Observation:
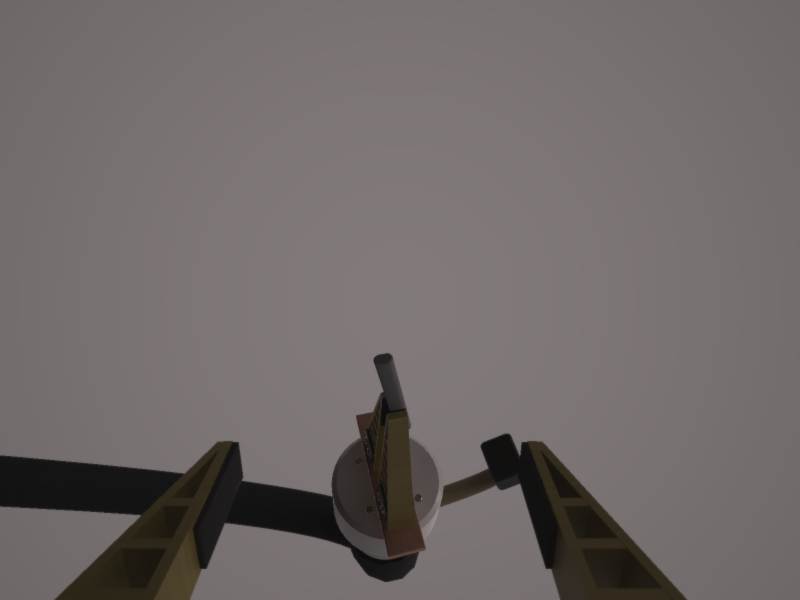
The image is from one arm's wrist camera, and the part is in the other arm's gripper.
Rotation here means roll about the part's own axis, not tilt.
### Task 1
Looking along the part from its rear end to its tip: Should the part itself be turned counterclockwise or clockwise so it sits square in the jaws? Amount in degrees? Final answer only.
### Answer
8° clockwise
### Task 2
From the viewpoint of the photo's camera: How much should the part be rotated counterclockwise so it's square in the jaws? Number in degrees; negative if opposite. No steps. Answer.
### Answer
+8
